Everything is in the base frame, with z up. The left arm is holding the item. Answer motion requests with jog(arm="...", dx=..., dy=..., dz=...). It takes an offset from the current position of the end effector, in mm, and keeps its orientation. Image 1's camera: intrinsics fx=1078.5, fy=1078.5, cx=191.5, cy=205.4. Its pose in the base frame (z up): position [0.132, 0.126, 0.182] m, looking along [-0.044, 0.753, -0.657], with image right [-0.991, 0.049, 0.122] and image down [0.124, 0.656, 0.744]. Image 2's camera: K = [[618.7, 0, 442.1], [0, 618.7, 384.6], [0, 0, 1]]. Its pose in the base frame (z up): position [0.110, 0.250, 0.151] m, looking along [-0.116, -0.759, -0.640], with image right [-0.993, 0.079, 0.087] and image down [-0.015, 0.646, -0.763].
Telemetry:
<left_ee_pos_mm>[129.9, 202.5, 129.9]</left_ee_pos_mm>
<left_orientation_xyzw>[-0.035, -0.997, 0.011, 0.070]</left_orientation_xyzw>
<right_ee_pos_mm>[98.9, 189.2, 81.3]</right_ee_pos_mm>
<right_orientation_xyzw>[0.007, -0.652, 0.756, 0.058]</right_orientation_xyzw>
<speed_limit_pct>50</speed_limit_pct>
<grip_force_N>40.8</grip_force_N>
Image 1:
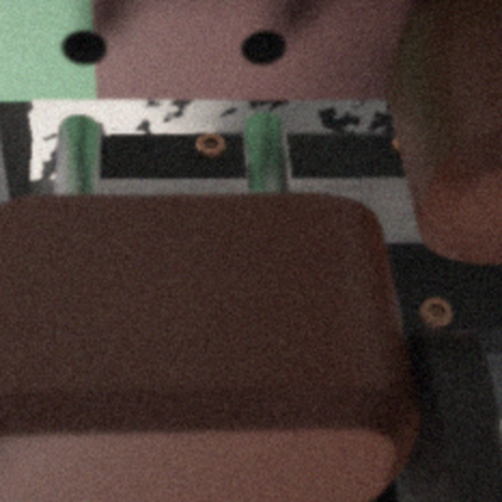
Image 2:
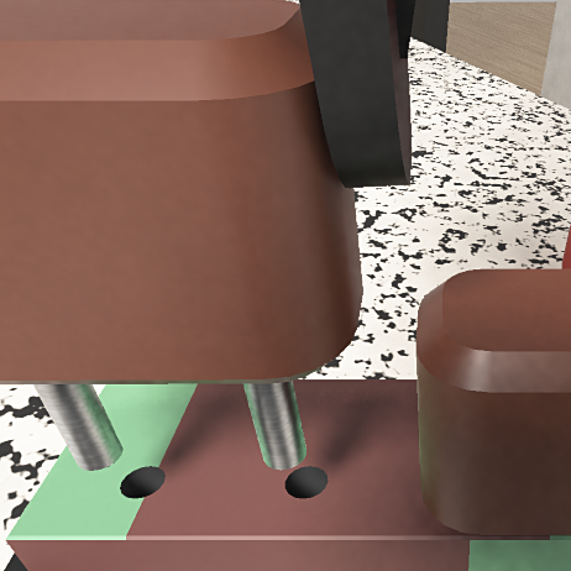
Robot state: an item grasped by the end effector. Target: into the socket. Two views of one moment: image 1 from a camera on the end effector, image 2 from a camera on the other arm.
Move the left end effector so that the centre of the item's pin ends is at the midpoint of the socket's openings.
jog(arm="left", dx=-1.4, dy=-3.5, dz=-7.9)
